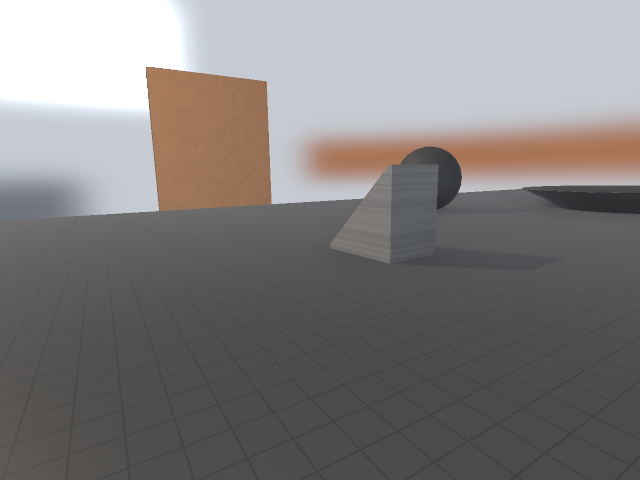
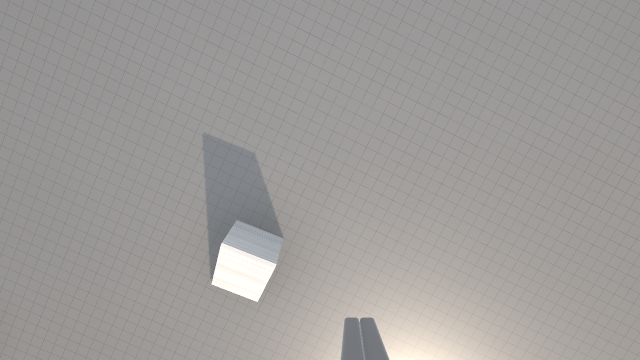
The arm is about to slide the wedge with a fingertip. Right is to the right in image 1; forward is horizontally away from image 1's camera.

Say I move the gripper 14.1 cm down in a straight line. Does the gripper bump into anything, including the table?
No.
